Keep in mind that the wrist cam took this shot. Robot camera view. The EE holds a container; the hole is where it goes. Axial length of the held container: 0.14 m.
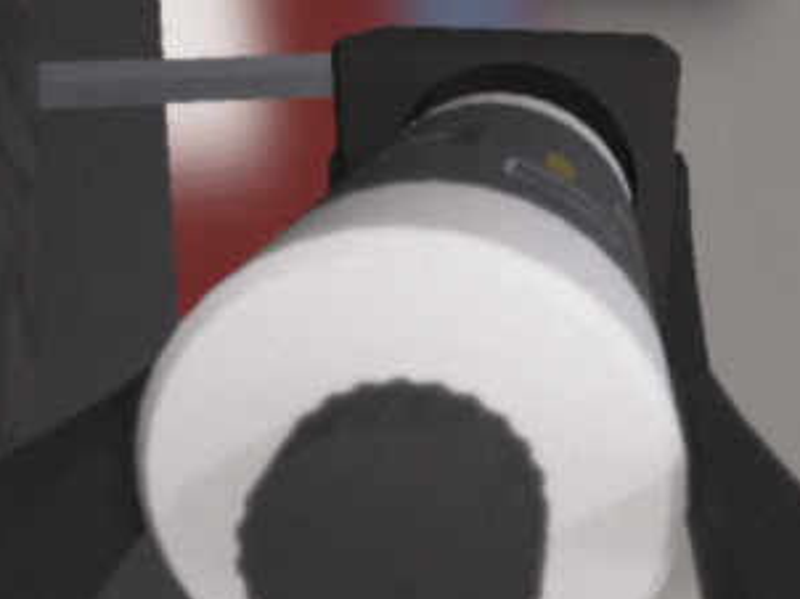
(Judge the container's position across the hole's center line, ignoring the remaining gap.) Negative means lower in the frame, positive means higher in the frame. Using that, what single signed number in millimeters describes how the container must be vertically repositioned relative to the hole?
+3.5 mm
